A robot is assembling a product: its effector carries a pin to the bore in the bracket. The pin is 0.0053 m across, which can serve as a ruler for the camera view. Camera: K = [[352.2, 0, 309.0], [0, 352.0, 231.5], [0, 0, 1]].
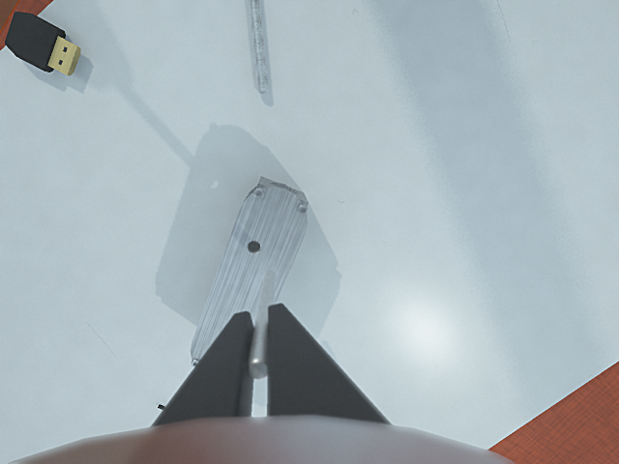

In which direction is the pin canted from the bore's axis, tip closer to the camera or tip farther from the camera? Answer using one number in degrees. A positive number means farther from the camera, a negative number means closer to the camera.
4
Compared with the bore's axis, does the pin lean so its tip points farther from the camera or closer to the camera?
Farther
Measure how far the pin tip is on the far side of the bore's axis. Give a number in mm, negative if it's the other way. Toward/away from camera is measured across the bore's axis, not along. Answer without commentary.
8.4
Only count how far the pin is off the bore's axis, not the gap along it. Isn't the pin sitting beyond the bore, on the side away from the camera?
Yes
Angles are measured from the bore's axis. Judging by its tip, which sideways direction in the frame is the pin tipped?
Right
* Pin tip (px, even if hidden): (270, 275)
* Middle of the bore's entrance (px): (254, 247)
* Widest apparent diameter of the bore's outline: 13 px
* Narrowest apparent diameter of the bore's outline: 12 px
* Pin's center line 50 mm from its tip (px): (263, 326)
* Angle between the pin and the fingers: 5°
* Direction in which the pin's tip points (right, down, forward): [-0.07, -0.18, 0.98]
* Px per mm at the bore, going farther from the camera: 2.1
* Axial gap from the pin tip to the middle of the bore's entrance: 12.4 mm
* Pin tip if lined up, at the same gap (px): (252, 255)
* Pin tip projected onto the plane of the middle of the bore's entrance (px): (270, 265)
